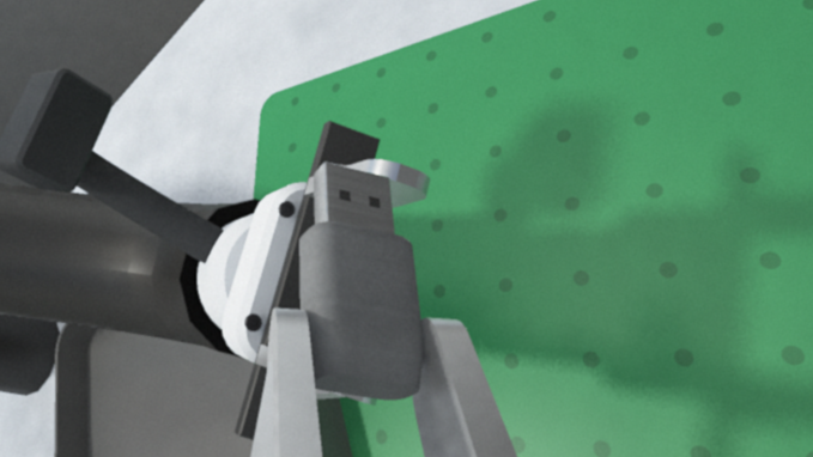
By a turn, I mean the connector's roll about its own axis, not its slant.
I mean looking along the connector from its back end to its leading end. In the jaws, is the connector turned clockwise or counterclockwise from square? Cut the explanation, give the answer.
clockwise

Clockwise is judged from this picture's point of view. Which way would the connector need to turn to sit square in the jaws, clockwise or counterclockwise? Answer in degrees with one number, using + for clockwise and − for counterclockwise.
-17

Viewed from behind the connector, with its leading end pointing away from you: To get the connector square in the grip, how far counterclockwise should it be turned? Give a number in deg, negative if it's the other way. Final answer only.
17
